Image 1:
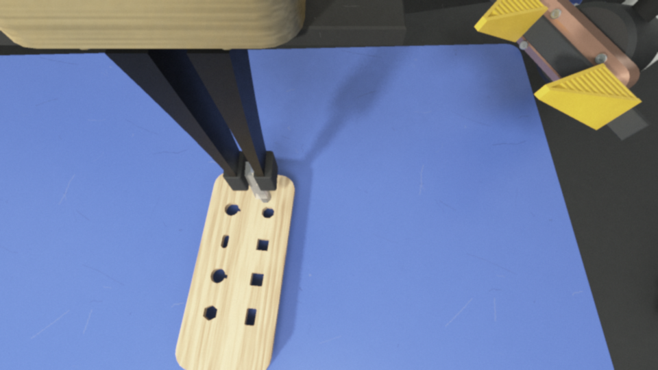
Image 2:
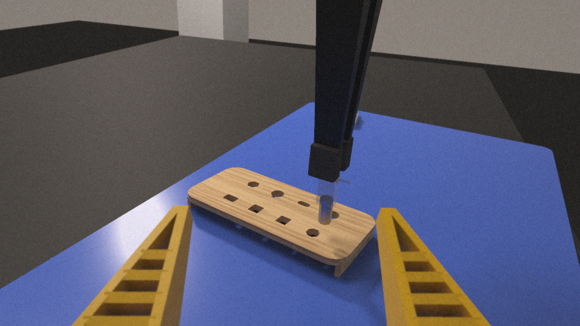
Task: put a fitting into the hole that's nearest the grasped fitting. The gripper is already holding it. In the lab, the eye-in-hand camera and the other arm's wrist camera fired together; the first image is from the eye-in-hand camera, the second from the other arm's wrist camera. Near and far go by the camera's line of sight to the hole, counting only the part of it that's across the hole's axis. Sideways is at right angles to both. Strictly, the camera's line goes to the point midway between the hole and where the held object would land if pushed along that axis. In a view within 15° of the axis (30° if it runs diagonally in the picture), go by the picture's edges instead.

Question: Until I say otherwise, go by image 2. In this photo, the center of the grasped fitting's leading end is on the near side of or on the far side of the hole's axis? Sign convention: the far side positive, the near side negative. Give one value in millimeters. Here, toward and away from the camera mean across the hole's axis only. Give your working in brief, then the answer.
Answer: Image 2: leading end at (324, 221), hole at (312, 232)
Image 1: leading end at (265, 197), hole at (267, 212)
Let g be the gap along the axis, d the offset away from image 2's camera, and s the offset to the right in image 2
s ≈ 6.3 mm
In image 2 it looks 7.2 mm out along the axis: 0.81 g + 0.58 d - 0.01 s = 7.2
In image 1 it looks 3.6 mm across the axis (right is positive): -0.98 d + 0.19 s = 3.6
Solving: g = 10.7 mm, d = -2.5 mm
So: -2.5
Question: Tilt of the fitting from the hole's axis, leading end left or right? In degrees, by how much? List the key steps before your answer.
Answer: Leading end at (324, 221)
20 mm back along its center line: (327, 192)
If it were straight, that would be at (327, 192)
The difference has a component of 0.1 px left
At about 1.75 px/mm, that's 0.1 / 1.75 = 0.1 mm
Its top leans asin(0.1 / 20) = 0° that way
So: 0°
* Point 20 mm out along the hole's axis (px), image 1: (262, 203)
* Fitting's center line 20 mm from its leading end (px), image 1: (260, 186)
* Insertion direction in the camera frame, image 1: [0.00, 0.36, 0.93]
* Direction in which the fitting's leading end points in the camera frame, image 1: [-0.01, 0.36, 0.93]
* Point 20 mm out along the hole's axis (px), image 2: (315, 204)
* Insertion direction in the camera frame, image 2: [-0.05, 0.90, 0.44]
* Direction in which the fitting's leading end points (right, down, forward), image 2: [-0.05, 0.90, 0.44]
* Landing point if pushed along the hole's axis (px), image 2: (323, 236)
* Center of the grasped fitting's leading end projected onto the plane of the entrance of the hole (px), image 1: (268, 202)
